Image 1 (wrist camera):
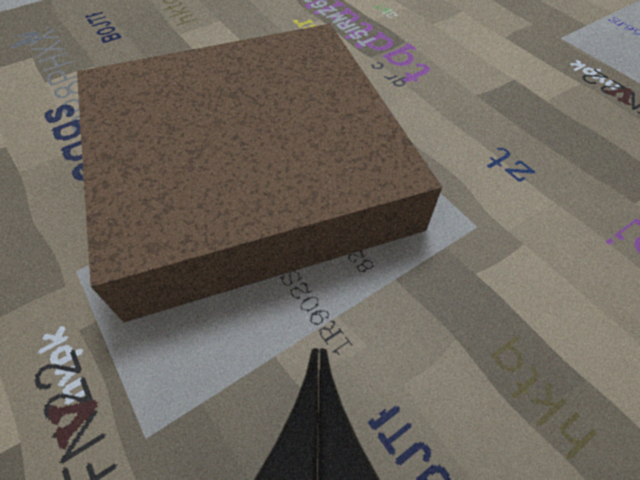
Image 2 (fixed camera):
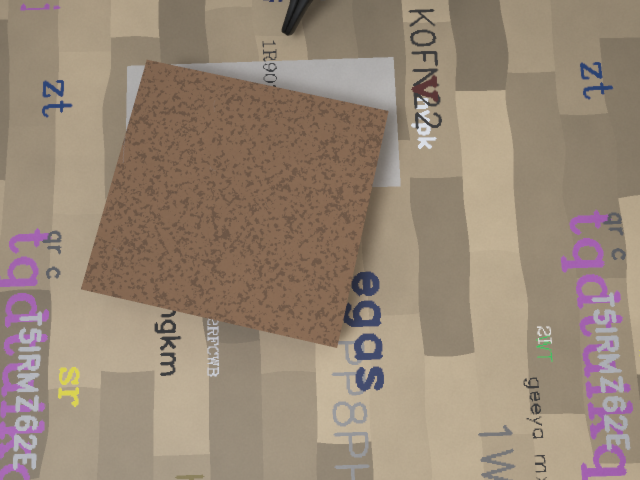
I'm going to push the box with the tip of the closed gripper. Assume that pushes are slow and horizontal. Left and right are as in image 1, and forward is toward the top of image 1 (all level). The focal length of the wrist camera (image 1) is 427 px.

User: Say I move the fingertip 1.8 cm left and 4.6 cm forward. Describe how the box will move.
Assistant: It slides along with almost no turn.
